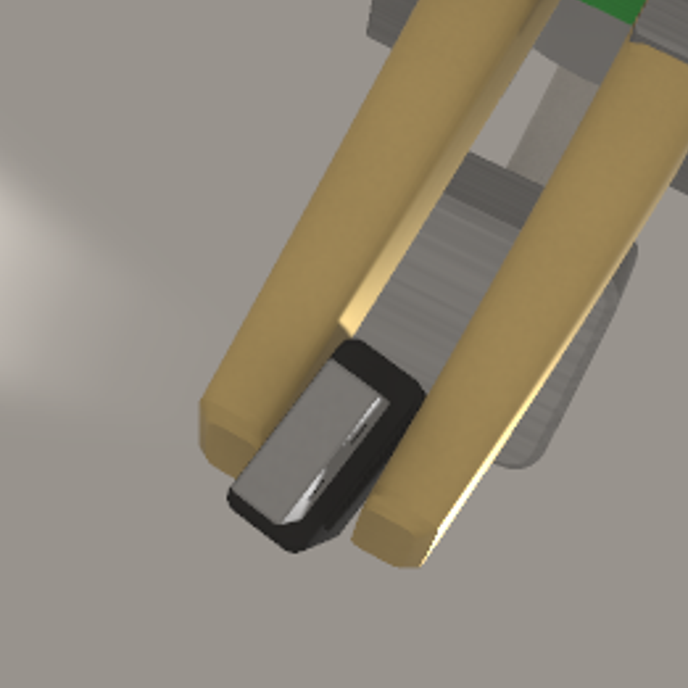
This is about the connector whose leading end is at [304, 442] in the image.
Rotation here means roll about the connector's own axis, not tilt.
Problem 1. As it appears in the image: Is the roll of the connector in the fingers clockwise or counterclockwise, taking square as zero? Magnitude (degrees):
8 deg clockwise
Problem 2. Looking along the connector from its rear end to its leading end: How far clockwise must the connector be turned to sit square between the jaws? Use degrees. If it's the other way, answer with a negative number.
+8
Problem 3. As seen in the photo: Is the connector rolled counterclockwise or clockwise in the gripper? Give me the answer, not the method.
Clockwise
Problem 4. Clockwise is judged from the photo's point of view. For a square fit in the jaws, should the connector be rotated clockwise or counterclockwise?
Counterclockwise
